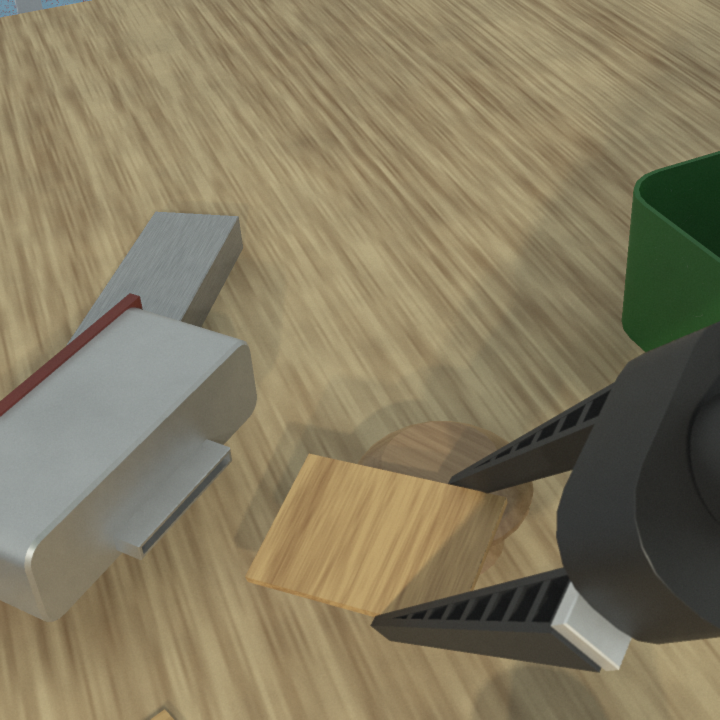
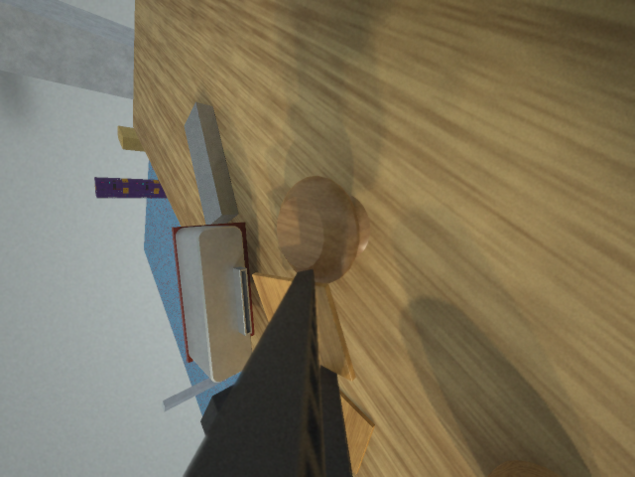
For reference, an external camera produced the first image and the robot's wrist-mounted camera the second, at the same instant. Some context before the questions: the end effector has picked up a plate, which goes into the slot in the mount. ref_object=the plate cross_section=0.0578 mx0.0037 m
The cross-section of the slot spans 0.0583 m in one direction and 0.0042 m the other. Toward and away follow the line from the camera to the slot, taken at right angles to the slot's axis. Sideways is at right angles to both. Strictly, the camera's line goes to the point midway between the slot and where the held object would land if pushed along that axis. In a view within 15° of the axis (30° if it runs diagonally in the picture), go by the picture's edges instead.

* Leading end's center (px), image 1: (279, 515)
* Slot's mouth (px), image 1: (187, 501)
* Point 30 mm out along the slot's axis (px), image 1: (250, 525)
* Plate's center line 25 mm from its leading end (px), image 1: (337, 529)
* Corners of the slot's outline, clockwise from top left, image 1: (228, 453), (230, 460), (143, 554), (141, 547)
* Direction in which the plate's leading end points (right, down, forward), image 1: [-0.90, -0.16, 0.41]
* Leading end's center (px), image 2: (265, 307)
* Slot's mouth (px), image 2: (246, 302)
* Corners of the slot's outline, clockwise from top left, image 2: (241, 271), (245, 270), (250, 331), (246, 333)
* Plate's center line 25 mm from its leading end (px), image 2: (282, 313)
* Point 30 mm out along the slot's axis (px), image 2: (264, 310)
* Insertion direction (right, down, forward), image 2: [-0.70, -0.04, 0.71]
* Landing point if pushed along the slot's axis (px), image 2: (241, 297)
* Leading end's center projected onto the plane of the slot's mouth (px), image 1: (195, 484)

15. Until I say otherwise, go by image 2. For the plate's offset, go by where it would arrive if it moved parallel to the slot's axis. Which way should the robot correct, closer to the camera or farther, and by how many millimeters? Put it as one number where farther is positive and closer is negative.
+7.1 mm

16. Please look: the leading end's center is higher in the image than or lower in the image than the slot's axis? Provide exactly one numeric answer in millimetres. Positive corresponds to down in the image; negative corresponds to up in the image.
-2.5

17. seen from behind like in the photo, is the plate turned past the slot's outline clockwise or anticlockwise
anticlockwise

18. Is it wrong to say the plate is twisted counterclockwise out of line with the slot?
No

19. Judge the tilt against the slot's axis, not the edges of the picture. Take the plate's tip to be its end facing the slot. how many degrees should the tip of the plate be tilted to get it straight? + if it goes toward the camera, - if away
+6°
